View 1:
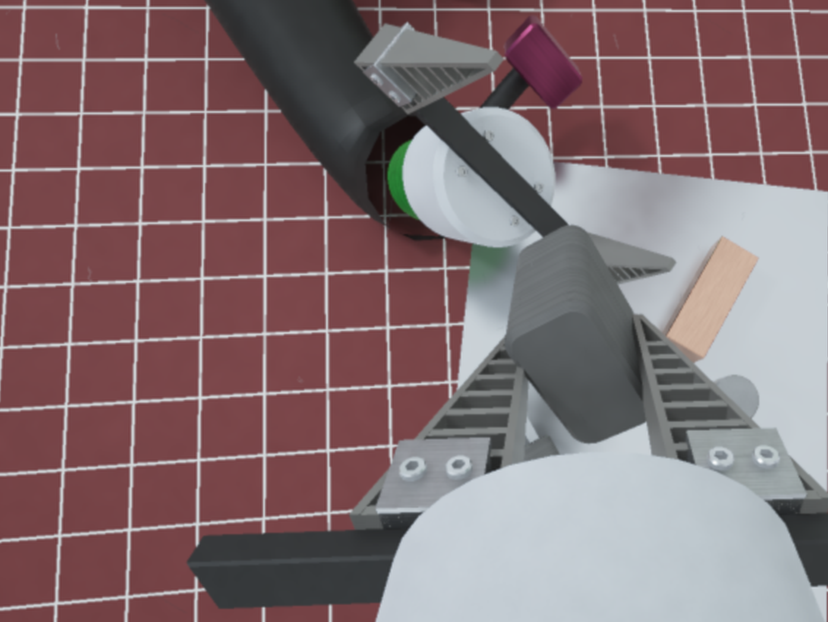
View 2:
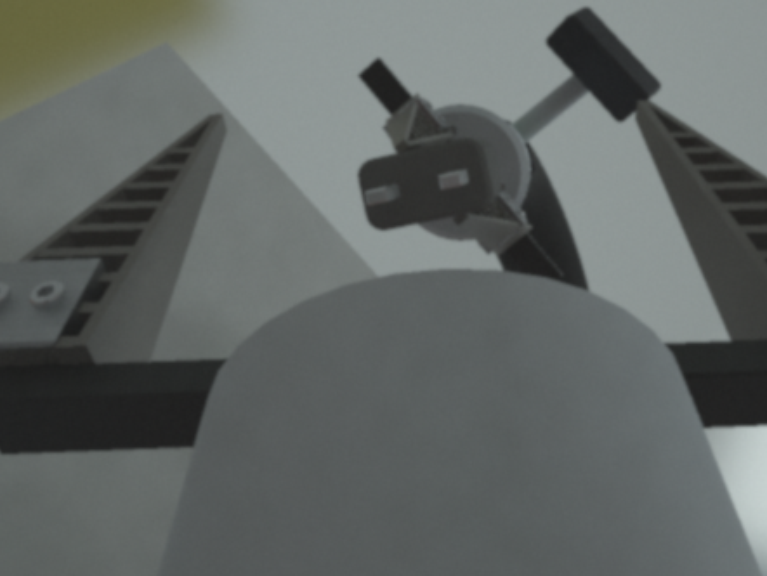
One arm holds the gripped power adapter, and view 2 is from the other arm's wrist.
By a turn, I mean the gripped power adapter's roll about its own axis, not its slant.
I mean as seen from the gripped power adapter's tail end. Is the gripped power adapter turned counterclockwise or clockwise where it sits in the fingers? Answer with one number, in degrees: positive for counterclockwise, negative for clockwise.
+28
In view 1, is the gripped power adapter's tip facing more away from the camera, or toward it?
Away
